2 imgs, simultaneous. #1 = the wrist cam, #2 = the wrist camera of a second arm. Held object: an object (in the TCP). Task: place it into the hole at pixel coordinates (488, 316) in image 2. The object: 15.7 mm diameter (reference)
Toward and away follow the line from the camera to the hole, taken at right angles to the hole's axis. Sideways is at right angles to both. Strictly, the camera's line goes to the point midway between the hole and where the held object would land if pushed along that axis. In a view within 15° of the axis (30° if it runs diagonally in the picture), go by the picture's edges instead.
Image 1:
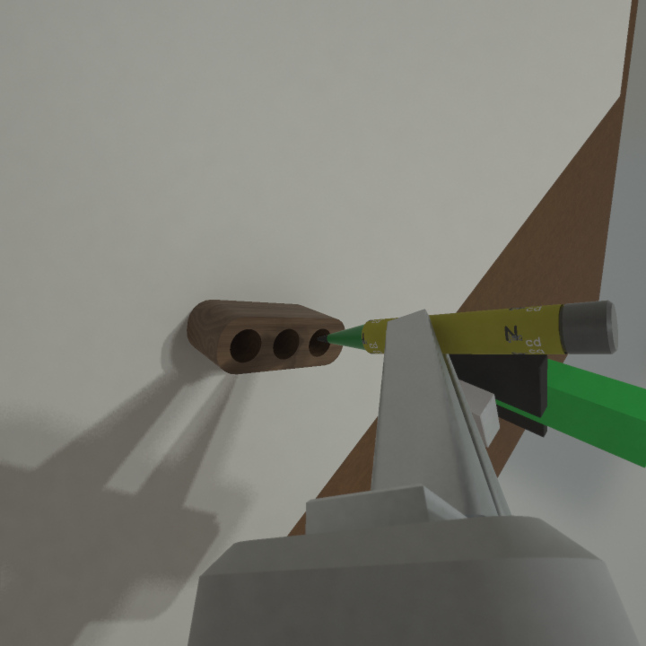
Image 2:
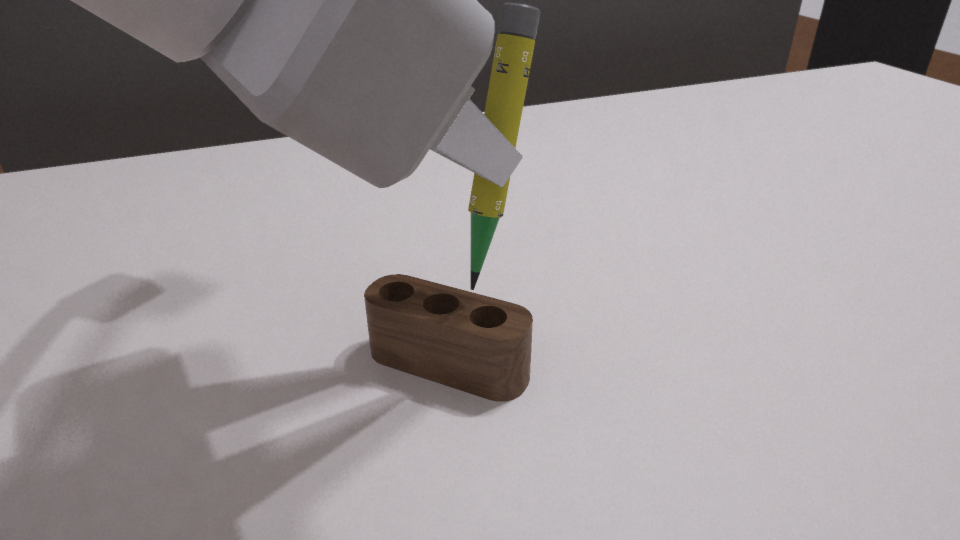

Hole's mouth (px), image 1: [320, 342]
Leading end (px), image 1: [318, 339]
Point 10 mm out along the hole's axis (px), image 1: [332, 348]
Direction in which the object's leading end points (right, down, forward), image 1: [-0.71, 0.06, 0.70]
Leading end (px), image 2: [472, 289]
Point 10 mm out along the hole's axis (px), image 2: [488, 298]
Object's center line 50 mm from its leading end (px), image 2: [491, 181]
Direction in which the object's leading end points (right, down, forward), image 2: [-0.17, 0.95, 0.26]
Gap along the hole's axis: 8.6 mm
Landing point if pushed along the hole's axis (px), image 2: [472, 304]
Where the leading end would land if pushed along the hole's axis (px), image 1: [307, 334]

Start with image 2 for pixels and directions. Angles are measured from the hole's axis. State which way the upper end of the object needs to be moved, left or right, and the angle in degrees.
Left, 10 degrees

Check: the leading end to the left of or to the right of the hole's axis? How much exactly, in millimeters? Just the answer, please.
Left, 7.2 mm

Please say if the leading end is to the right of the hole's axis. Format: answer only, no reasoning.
No

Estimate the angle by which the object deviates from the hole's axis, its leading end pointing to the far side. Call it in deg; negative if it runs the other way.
-17

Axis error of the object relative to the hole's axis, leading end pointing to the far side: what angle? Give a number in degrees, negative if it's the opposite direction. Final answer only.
-17

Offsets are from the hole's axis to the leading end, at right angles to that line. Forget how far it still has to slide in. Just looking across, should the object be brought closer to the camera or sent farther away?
closer

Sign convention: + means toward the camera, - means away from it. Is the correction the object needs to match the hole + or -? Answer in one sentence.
The correction is +.

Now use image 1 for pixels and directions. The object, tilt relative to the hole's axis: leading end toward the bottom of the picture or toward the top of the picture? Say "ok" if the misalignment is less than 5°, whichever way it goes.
Down

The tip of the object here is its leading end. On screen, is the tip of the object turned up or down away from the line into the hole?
down

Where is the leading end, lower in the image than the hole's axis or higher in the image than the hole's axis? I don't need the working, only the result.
Higher

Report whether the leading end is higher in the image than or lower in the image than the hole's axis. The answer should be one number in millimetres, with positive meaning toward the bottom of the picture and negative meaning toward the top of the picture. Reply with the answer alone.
-1.4
